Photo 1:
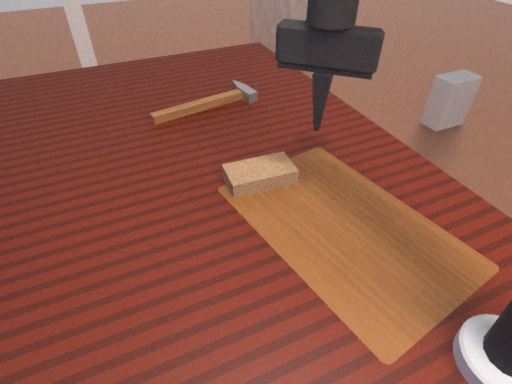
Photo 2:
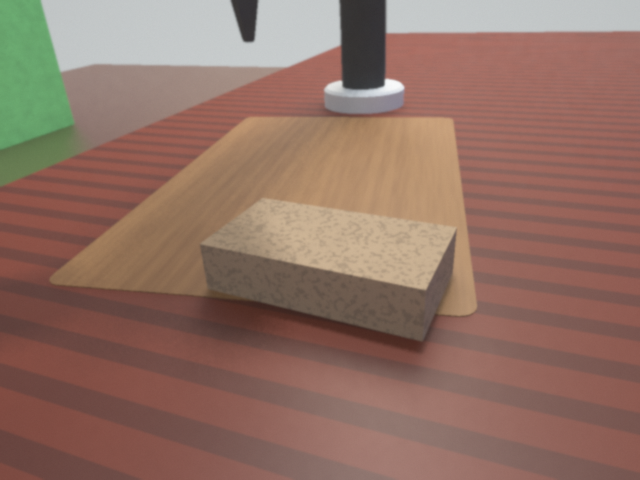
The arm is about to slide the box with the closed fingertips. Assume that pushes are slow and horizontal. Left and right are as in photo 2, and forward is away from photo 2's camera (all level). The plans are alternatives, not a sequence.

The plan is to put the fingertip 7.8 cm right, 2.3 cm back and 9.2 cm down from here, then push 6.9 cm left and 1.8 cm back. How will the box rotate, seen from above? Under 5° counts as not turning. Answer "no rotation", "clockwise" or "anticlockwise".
anticlockwise

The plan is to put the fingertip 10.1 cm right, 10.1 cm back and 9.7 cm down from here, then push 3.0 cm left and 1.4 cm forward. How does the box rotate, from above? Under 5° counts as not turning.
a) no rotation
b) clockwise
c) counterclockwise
a

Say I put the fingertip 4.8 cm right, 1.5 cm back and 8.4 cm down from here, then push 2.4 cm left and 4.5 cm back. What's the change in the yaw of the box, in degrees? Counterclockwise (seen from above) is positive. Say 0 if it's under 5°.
24

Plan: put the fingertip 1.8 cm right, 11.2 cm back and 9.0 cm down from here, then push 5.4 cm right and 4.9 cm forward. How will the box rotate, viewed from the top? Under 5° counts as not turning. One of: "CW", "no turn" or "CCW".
CCW

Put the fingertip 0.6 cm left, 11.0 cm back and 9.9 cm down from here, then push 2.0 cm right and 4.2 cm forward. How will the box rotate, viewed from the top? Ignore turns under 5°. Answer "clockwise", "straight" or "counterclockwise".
clockwise
